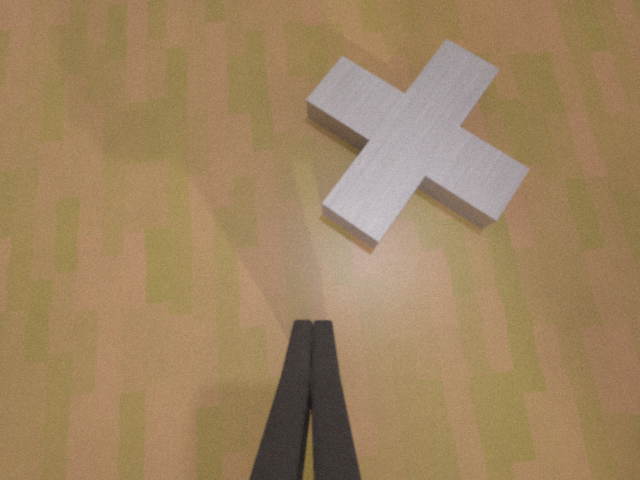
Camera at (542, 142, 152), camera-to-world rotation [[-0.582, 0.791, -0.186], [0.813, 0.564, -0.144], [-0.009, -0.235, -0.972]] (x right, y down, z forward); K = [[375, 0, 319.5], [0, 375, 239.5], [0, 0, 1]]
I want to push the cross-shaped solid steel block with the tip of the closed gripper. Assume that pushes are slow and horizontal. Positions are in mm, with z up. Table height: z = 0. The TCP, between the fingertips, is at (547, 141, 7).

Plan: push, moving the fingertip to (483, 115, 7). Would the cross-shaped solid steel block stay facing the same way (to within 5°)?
No.

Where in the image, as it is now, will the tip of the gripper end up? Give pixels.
(352, 174)

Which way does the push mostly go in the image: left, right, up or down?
up

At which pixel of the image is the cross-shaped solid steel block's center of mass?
(411, 141)

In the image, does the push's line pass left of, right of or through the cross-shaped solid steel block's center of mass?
Left of it
